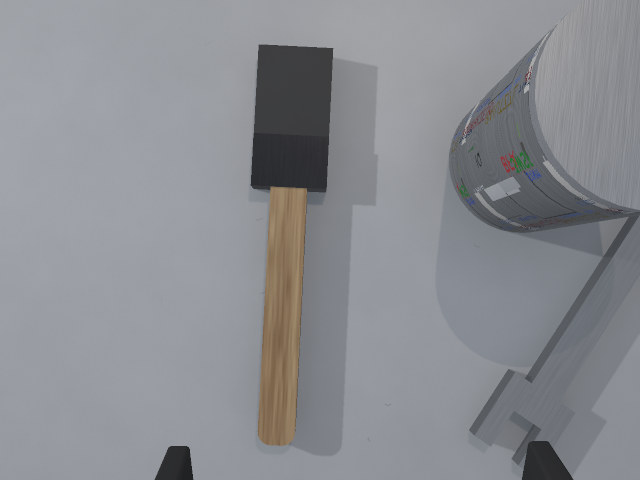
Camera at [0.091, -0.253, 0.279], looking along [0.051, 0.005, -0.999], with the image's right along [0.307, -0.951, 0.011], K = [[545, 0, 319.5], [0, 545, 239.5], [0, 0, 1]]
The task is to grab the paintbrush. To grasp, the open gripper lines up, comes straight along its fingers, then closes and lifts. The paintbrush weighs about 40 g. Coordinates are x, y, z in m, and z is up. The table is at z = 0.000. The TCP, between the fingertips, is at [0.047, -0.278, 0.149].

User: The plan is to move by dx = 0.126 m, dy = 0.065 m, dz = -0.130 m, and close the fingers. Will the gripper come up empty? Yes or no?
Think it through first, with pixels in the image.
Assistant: Open fingertips: [209, 80] and [368, 79]
Their height above the table: 0.019 m
Way in: clear.
Between the pads: nothing. They close 0.003 m short of it.
Answer: Yes

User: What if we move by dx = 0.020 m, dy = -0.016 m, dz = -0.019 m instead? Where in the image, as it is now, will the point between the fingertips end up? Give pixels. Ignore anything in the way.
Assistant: [432, 397]
